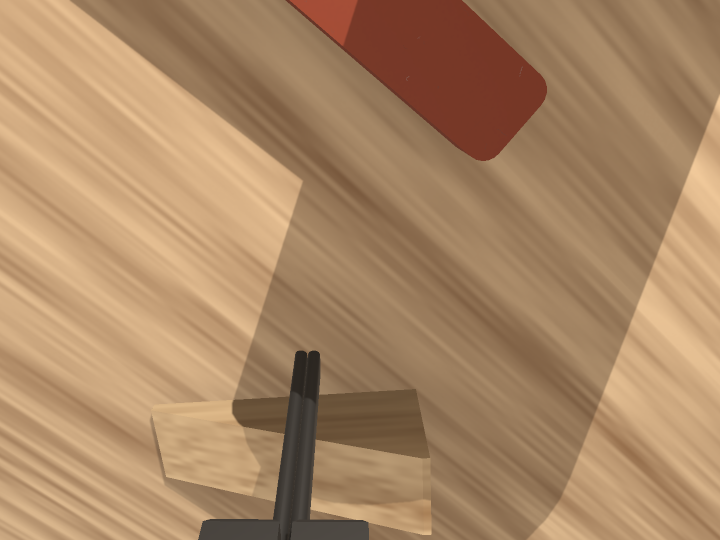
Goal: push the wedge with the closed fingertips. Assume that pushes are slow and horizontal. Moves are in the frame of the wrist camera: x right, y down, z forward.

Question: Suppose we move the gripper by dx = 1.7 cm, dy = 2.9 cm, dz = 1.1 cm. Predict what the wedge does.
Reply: It slides, and turns clockwise by about 25° (seen from above).

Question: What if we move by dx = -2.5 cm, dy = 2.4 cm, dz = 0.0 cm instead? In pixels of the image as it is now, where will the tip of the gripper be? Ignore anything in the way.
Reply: [210, 455]

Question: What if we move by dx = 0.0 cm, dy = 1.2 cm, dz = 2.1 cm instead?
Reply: [315, 392]

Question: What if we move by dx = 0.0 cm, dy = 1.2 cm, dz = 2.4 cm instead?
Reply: [315, 388]

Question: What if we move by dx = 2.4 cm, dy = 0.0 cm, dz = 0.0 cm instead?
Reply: [399, 362]

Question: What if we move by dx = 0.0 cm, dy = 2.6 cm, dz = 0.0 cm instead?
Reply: [308, 464]

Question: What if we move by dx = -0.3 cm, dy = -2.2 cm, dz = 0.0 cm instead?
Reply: [297, 276]
